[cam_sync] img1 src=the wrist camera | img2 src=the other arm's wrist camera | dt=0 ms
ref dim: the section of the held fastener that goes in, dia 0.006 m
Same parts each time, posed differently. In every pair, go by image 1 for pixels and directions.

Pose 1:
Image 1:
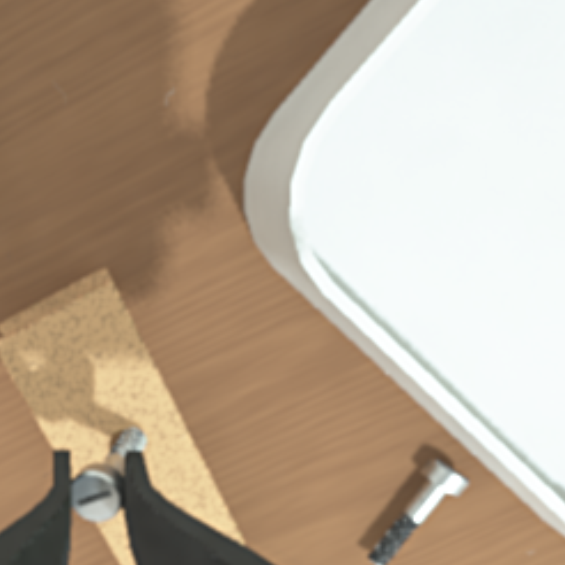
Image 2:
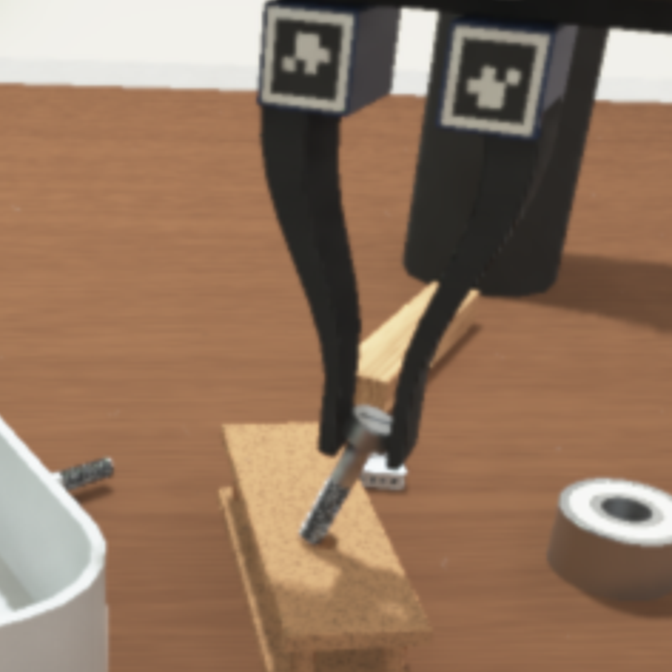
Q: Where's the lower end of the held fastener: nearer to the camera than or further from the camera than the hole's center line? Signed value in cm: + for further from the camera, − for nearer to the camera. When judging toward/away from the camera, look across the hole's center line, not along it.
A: -0.14
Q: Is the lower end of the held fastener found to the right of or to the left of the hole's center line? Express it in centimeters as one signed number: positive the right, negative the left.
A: 0.30

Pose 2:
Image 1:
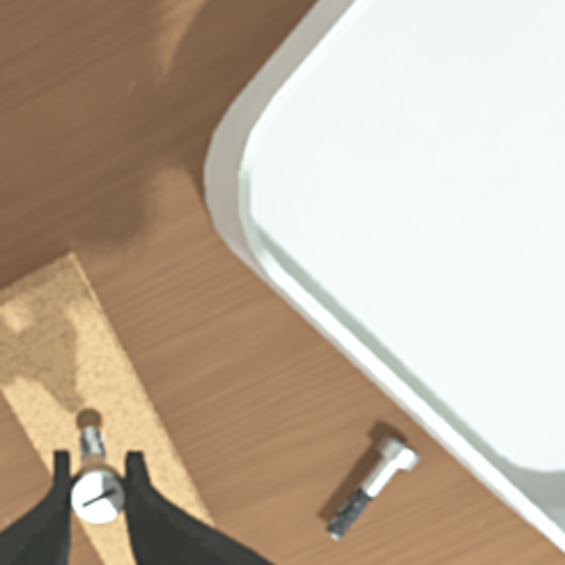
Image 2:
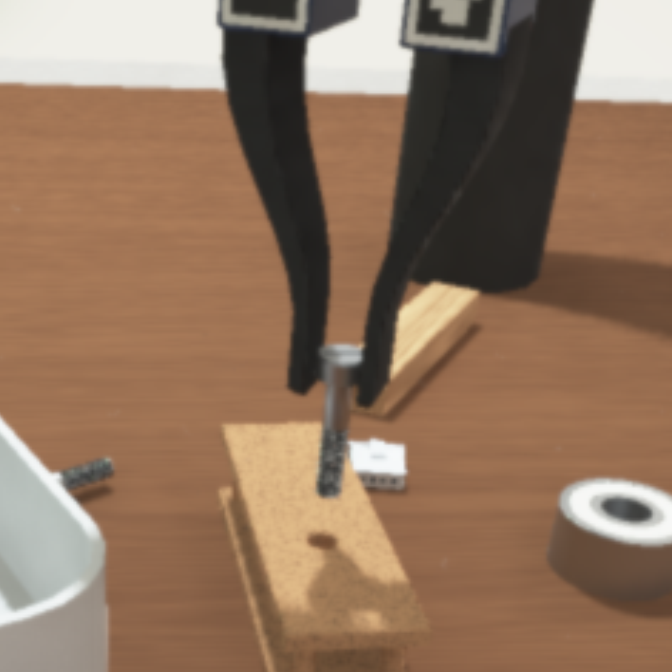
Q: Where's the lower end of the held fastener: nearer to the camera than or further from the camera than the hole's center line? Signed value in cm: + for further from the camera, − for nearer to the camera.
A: 0.00
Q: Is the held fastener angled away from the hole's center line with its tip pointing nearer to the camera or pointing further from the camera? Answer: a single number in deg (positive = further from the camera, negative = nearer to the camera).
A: 0
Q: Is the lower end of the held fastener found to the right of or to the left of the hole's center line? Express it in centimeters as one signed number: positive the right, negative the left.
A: 0.00

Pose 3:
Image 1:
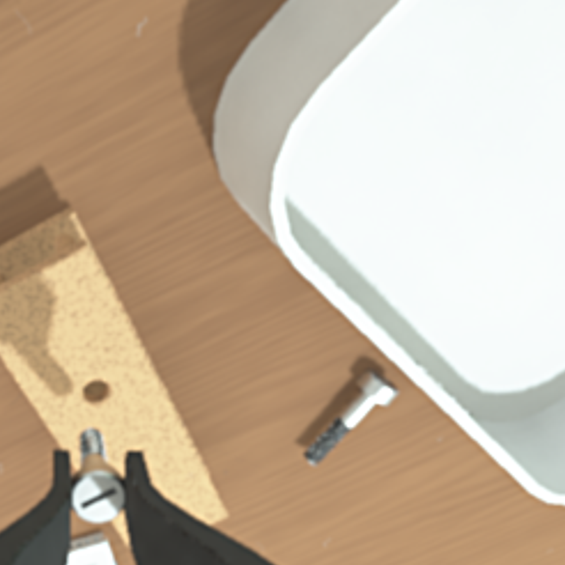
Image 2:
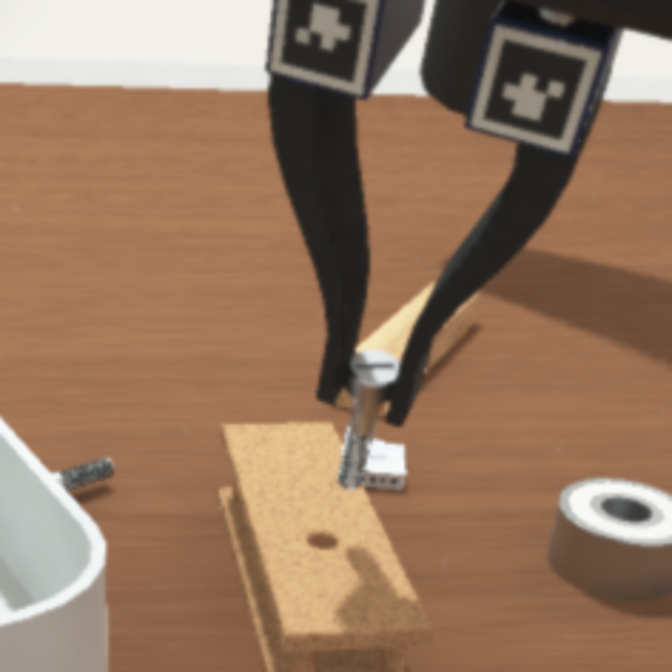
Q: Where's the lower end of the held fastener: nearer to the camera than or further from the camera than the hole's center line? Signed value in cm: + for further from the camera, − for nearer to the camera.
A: 0.23
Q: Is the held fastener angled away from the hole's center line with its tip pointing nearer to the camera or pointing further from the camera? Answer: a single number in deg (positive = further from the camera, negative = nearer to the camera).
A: 17
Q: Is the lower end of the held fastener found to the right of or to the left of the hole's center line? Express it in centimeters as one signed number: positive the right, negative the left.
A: -0.45
